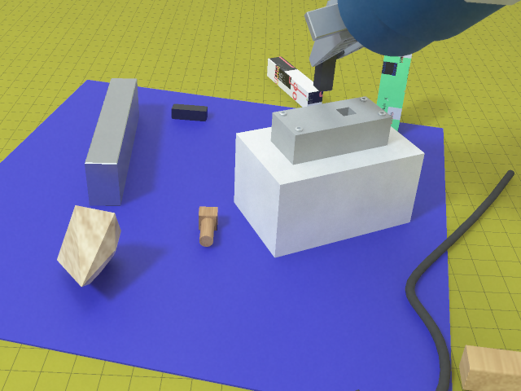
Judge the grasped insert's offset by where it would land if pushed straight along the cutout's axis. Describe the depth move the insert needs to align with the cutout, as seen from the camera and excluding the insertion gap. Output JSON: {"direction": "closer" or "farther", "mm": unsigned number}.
{"direction": "closer", "mm": 28}
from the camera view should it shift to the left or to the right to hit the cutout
to the right
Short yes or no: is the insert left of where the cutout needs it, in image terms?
Yes
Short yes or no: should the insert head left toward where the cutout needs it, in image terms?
No
